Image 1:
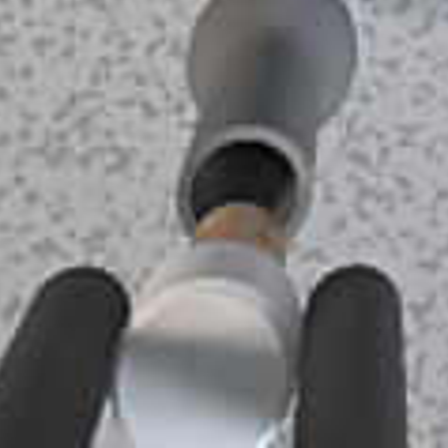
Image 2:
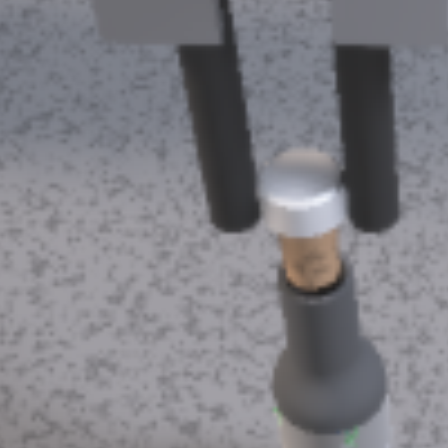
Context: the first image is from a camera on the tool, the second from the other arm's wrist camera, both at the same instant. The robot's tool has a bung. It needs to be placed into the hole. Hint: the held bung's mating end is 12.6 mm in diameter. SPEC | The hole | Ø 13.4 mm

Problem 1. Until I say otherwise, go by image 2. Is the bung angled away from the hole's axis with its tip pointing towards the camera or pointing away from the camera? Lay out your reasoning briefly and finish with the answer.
Tip at x=313, y=270
20 mm back along its center line: x=303, y=199
If it were straight, that would be at x=305, y=207
The difference has a component of 8.6 px away from the camera
At about 3.69 px/mm, that's 8.6 / 3.69 = 2.3 mm
Its back end leans asin(2.3 / 20) = 7° that way, so its tip points towards the camera
Answer: Towards
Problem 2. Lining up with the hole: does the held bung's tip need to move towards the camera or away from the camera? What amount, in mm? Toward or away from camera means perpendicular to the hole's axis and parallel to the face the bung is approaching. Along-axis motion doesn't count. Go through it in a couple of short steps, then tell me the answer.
Image 2: tip at x=313, y=270, hole at x=315, y=273
Image 1: tip at x=238, y=252, hole at x=244, y=192
Let g be the gap along the axis, d the offset away from image 2's camera, and s the offset to the right in image 2
s ≈ -0.4 mm
In image 2 it looks 0.8 mm out along the axis: 0.63 g + 0.78 d = 0.8
In image 1 it looks 6.2 mm out along the axis: 0.47 g - 0.85 d - 0.25 s = 6.2
Solving: g = 6.0 mm, d = -3.8 mm
Answer: Away, 3.8 mm
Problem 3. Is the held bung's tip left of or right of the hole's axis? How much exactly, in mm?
Left, 0.4 mm
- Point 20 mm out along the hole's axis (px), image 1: x=223, y=292
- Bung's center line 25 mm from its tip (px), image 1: x=205, y=372
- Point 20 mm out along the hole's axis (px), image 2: x=307, y=212
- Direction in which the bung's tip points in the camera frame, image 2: [-0.04, 0.70, 0.71]
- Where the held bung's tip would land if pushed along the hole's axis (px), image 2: x=315, y=287
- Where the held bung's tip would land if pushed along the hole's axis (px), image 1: x=243, y=224
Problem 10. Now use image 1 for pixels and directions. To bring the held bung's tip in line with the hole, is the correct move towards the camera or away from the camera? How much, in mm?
Towards, 3.8 mm
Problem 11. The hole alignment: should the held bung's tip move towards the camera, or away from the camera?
Towards
